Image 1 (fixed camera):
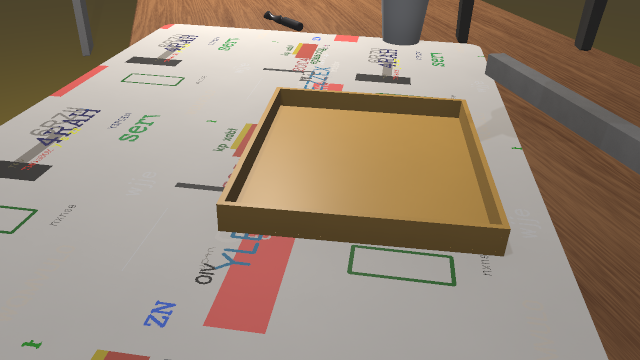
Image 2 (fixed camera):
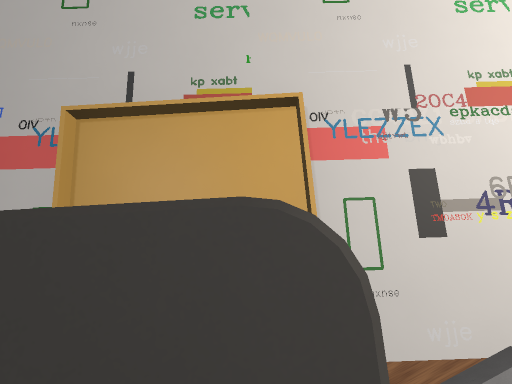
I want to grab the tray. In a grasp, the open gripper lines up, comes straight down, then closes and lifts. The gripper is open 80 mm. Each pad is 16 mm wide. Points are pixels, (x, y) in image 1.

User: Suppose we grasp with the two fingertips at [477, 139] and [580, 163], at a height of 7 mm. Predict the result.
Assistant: A finger hits the tray on the way in.
